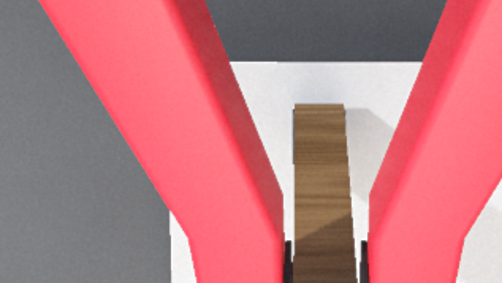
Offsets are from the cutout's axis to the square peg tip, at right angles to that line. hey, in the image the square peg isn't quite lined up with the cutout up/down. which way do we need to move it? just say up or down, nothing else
down
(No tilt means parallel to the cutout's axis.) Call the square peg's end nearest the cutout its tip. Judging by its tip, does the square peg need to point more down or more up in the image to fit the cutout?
down
